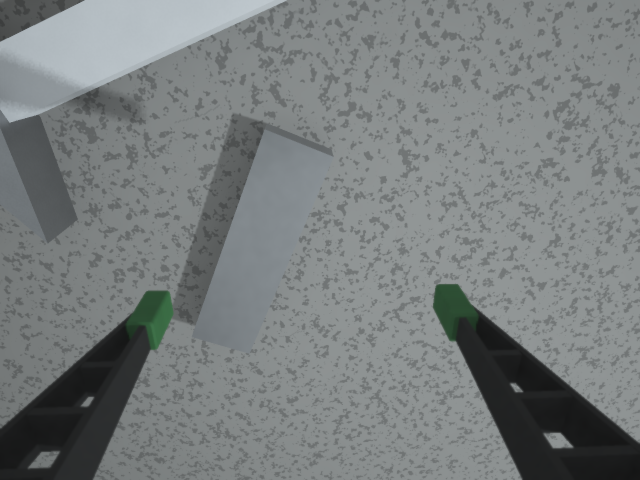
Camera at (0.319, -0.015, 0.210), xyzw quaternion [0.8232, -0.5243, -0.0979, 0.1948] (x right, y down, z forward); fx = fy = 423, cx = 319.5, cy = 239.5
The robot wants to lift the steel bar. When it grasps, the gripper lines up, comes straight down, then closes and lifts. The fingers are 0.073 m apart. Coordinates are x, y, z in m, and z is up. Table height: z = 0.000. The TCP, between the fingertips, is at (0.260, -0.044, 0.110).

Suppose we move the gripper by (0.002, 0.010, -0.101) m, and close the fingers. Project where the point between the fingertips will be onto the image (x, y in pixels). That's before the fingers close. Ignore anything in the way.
(285, 176)

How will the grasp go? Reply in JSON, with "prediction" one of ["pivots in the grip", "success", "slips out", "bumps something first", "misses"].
{"prediction": "pivots in the grip"}

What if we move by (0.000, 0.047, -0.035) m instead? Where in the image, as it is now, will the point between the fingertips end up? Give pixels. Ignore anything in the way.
(172, 192)

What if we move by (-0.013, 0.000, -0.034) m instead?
(288, 276)
